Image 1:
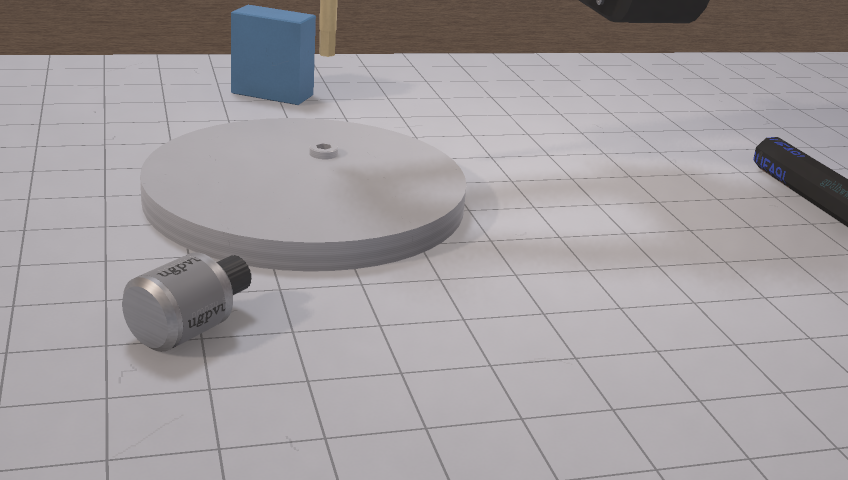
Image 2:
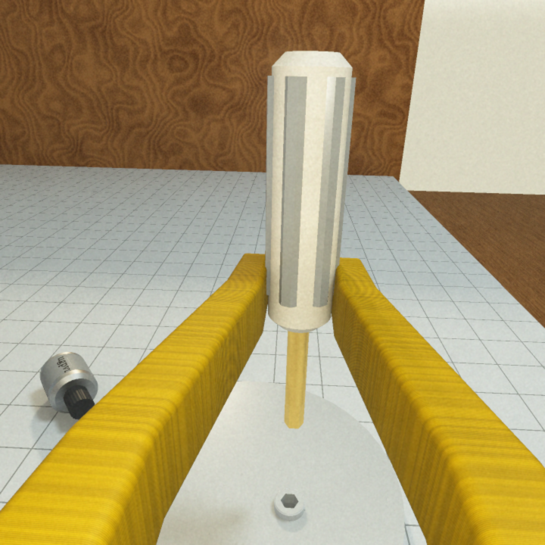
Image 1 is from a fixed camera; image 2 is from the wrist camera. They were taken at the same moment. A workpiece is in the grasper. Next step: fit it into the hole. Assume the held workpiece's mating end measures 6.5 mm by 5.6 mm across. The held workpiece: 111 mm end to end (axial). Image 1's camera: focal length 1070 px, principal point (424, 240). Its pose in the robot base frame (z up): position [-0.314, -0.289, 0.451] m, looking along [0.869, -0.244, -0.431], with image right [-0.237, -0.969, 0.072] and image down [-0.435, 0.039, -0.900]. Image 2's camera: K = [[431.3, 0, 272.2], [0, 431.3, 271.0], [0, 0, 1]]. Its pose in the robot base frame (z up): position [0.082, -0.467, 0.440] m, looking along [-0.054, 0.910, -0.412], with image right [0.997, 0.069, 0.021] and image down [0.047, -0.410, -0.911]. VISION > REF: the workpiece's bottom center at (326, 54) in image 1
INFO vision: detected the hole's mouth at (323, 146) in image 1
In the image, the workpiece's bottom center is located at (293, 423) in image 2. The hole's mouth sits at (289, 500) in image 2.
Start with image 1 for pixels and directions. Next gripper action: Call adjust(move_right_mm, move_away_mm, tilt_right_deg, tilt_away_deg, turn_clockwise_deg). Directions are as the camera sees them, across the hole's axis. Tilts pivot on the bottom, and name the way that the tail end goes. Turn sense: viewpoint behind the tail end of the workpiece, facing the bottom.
adjust(0.0, 0.0, 0, 0, 0)
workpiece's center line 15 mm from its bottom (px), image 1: (328, 16)
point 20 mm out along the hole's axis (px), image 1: (325, 98)
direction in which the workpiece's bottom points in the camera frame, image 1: [-0.07, 0.90, 0.43]
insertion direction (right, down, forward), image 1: [-0.07, 0.90, 0.43]
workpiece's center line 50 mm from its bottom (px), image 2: (300, 289)
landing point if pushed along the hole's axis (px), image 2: (289, 500)
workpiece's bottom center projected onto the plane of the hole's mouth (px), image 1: (323, 146)
